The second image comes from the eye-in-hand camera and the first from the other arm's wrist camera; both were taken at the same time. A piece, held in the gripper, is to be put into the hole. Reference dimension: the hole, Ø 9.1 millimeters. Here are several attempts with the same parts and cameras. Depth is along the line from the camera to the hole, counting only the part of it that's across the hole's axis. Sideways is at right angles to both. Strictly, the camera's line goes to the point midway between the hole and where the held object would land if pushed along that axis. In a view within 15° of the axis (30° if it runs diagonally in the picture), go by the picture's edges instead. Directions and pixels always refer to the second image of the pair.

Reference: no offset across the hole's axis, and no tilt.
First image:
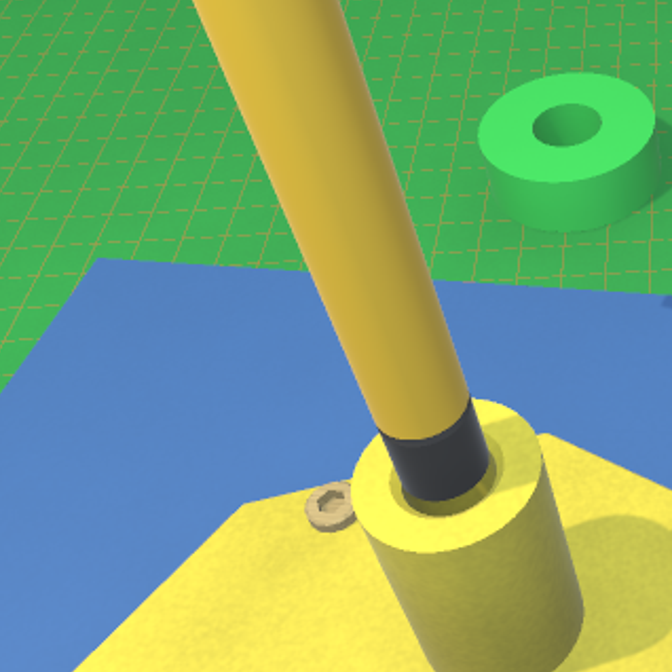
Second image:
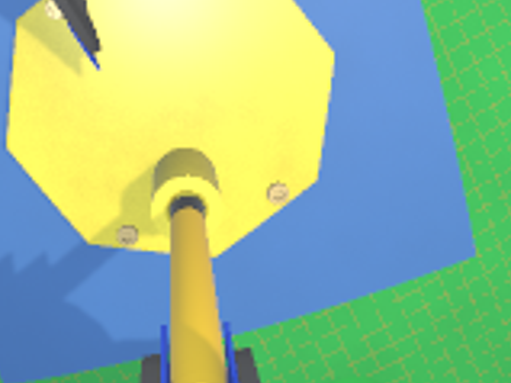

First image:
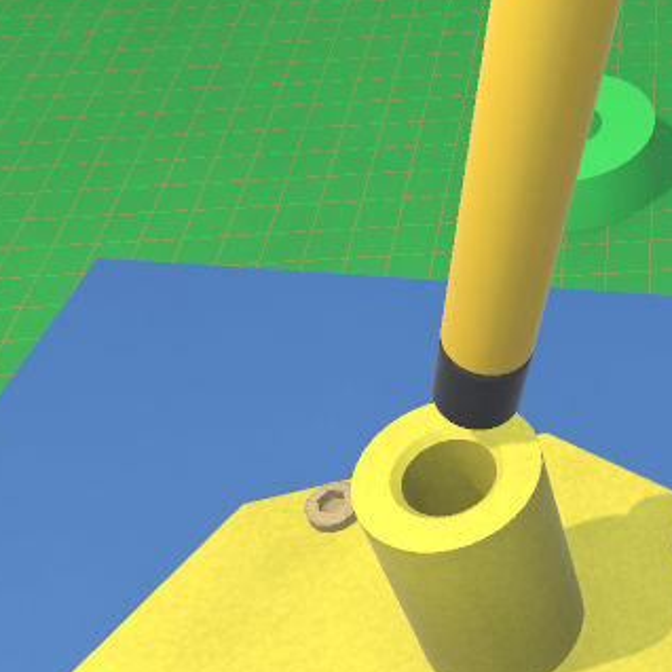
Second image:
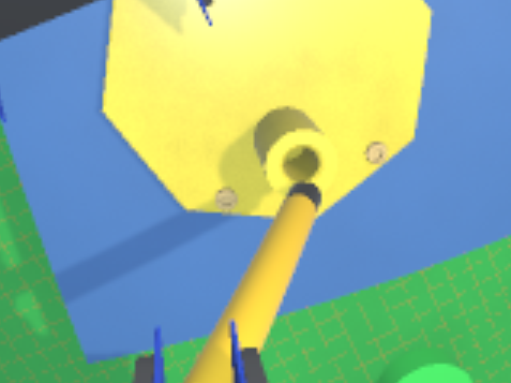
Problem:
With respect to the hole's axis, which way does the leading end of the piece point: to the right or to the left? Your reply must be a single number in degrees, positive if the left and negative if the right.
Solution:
-18
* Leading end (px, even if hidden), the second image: (305, 195)
